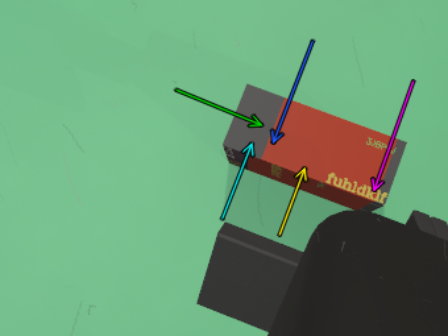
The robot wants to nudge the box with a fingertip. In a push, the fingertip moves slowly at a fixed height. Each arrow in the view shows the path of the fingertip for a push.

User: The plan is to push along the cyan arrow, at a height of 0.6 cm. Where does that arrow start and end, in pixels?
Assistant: From [222, 218] to [251, 144]

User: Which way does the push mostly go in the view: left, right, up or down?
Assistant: up

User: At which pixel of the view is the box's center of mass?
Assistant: [310, 153]

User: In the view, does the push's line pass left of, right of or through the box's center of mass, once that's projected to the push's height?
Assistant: Left of it

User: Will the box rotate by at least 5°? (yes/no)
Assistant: yes
